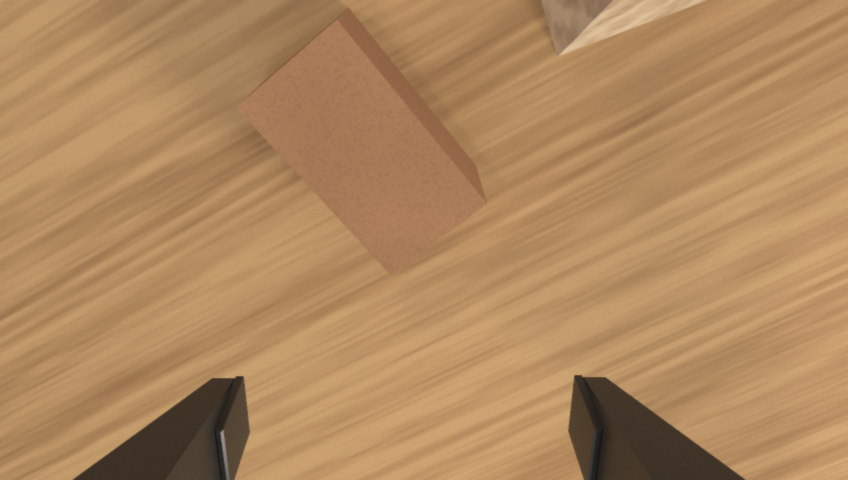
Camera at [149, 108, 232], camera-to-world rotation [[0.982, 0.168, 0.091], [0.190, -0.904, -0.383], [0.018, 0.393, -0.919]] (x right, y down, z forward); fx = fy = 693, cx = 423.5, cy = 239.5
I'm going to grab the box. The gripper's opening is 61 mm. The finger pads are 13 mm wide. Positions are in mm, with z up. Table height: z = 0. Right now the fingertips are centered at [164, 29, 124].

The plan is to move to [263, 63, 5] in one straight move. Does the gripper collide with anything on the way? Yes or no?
No

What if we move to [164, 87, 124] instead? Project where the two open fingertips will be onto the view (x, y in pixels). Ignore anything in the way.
[282, 98] and [671, 100]

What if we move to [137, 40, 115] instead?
[121, 309] and [441, 309]

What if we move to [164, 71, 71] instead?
[312, 120] and [570, 121]

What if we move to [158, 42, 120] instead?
[228, 330] and [556, 329]

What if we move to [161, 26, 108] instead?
[251, 366] and [538, 365]

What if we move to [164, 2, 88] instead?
[270, 405] and [513, 404]

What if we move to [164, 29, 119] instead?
[252, 388] and [565, 387]
